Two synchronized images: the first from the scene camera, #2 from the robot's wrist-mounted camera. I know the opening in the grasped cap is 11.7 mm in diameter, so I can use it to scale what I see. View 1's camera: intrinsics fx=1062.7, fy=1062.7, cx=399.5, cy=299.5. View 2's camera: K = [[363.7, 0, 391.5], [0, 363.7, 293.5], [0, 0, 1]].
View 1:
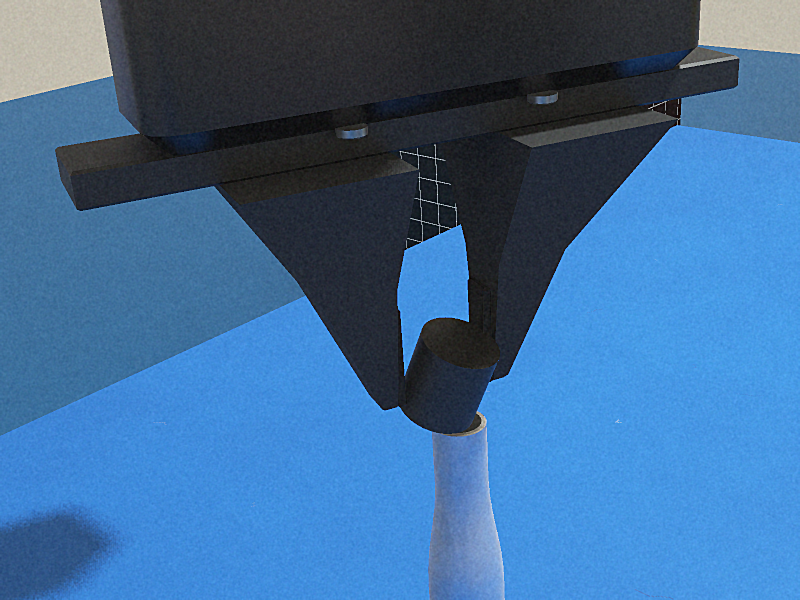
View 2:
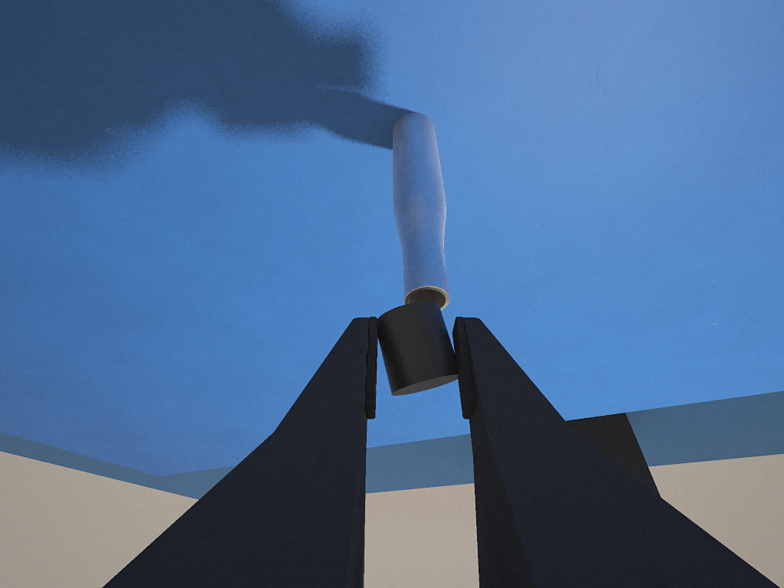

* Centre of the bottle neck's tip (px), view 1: (458, 421)
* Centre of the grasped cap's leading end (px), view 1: (435, 407)
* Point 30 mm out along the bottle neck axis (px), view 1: (452, 276)
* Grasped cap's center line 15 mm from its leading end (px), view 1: (459, 345)
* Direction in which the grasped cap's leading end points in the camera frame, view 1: [-0.28, 0.80, 0.53]
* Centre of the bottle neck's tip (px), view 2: (426, 301)
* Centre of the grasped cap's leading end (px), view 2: (407, 315)
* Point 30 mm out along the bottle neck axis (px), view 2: (437, 433)
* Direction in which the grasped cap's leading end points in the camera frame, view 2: [-0.24, -0.89, 0.38]
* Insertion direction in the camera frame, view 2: [0.00, -0.77, 0.64]
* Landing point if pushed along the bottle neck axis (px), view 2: (406, 300)
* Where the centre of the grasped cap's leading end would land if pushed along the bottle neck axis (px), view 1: (436, 426)
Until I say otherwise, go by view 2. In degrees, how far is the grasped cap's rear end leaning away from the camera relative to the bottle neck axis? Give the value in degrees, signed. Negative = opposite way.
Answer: 18
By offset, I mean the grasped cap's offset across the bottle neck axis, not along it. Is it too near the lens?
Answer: Yes
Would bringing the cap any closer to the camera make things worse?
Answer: Yes
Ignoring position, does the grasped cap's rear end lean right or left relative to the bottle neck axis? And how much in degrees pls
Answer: Right, 12 degrees
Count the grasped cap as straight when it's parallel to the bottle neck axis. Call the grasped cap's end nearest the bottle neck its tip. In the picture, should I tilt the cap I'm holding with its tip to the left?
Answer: No
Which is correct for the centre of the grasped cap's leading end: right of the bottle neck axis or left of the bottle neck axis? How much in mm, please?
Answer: Left, 4.6 mm
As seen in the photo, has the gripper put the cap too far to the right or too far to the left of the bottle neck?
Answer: It has put it too far to the left.
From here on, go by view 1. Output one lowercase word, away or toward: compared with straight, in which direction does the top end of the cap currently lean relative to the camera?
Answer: toward
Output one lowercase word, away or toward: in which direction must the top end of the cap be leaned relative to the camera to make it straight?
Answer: away
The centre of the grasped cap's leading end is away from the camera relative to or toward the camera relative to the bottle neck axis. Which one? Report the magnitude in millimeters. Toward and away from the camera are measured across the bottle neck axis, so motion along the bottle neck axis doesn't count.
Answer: Toward, 1.7 mm
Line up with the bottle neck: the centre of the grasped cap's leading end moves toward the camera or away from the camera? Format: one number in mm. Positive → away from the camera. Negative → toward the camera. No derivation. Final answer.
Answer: 1.7
